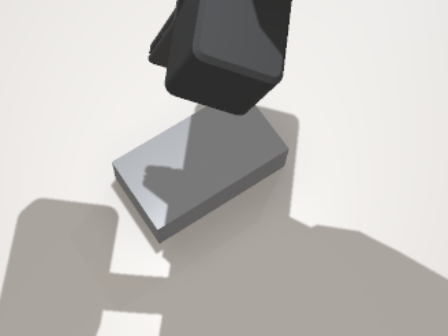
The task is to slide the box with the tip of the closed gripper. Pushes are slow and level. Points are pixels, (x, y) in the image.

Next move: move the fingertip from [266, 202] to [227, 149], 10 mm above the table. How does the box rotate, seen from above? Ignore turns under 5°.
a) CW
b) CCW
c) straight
b
